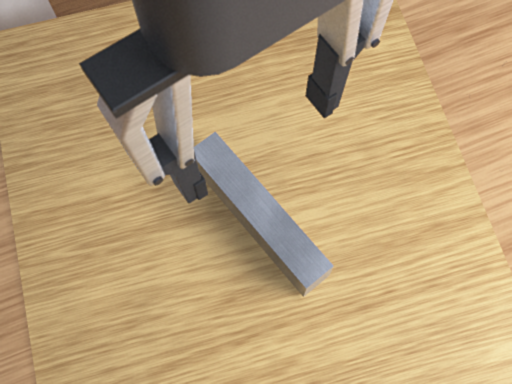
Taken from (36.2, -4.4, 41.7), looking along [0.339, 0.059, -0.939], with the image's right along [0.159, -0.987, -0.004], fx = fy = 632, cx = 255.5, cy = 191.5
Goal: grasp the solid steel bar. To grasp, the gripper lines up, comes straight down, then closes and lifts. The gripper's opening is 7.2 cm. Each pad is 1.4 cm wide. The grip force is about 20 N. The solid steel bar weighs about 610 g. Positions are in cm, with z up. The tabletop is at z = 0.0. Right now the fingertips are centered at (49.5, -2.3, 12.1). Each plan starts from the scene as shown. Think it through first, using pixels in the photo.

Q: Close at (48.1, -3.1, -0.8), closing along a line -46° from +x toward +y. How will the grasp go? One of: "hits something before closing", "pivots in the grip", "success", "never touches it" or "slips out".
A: Open fingertips: (223, 269) and (307, 212)
Their height above the table: -0.8 cm
Way in: a finger hits the table at (308, 195).
Answer: hits something before closing

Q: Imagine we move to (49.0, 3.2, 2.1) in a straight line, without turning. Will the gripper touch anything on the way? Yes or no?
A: Path of the gripper's tip: (258, 143) to (176, 201)
Height above the table: 12.1 cm to 2.1 cm
After 10.6 cm, a finger hits the solid steel bar at (226, 155).
Answer: Yes

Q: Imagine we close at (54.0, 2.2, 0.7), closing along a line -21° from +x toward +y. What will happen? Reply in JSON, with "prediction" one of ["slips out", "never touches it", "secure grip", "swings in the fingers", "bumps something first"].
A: Open fingertips: (179, 185) and (232, 105)
Their height above the table: 0.7 cm
Way in: clear.
The fingers overlap it by 2.1 cm from their tips.
They meet a corner or a slope.
That's too steep for friction to hold.
Answer: {"prediction": "slips out"}
